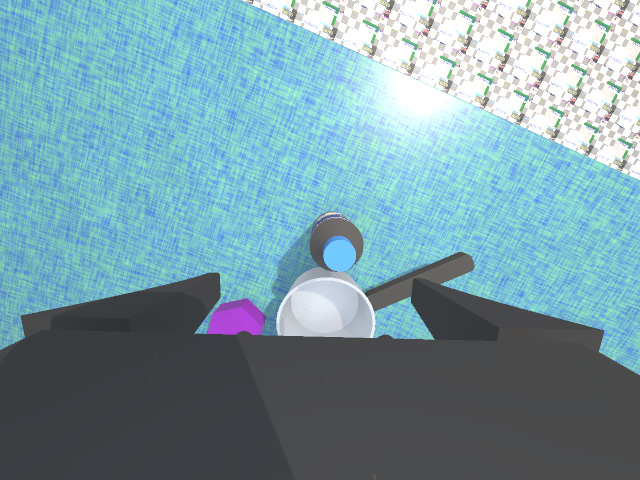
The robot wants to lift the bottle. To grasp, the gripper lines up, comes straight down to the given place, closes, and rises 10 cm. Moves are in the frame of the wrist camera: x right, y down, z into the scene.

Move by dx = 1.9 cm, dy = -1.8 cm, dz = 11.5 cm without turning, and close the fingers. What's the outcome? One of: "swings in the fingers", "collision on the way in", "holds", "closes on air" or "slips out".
holds
